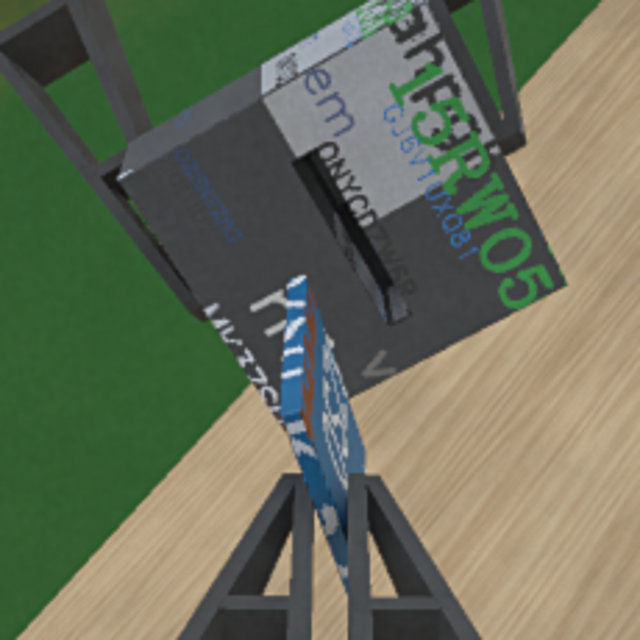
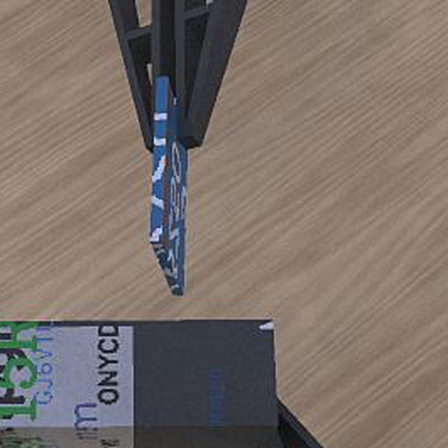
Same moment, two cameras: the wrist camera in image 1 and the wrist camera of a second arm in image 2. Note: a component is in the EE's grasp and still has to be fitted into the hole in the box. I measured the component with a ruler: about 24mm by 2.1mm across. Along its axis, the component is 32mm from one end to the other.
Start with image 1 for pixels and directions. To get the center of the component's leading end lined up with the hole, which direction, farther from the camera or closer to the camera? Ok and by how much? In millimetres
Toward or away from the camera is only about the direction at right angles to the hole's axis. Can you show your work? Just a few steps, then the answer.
Image 1: leading end at [328, 367], hole at [353, 241]
Image 2: leading end at [167, 270], hole at [127, 363]
Let g be the gap along the axis, d the offset away from image 1's camera, and s the offset to the right in image 1
s ≈ -4.8 mm
In image 1 it looks 14.0 mm out along the axis: 0.35 g + 0.94 d + 0.04 s = 14.0
In image 2 it looks 16.8 mm out along the axis: 0.95 g - 0.28 d - 0.12 s = 16.8
Solving: g = 19.4 mm, d = 7.9 mm
Answer: 7.9 mm closer

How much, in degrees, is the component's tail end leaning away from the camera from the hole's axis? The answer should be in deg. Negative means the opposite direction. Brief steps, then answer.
If it were straight, the component would be seen about 25° from end-on
It's seen about 27° from end-on
Its tail end leans 27 - 25 = 2° farther from the camera, so its leading end points closer to the camera
Answer: 2

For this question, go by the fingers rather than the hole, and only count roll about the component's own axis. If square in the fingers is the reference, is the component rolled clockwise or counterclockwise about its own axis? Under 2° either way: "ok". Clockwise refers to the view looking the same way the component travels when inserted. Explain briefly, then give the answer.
Across its leading end, its midline runs from [320, 369] to [337, 365]
Square in the fingers, that would run from [319, 367] to [337, 367]
So it's rolled about 17° counterclockwise
Answer: counterclockwise

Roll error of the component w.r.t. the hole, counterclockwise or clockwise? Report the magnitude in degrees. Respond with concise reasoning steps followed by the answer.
Across its leading end, its midline runs from [320, 369] to [337, 365]
Matched to the hole, that would run from [321, 371] to [336, 363]
So it's rolled about 12° clockwise
Answer: 12° clockwise
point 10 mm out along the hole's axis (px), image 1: [357, 269]
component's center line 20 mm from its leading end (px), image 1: [328, 453]
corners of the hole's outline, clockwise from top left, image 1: [290, 161], [316, 146], [412, 315], [388, 328]
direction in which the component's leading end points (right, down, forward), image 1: [-0.02, -0.55, 0.83]
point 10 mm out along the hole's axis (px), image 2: [126, 308]
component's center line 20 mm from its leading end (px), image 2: [171, 172]
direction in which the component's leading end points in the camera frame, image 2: [-0.05, 0.97, -0.25]
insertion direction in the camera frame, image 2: [0.01, 0.97, -0.24]
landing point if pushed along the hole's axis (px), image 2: [169, 372]
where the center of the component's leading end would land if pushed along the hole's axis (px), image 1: [323, 304]
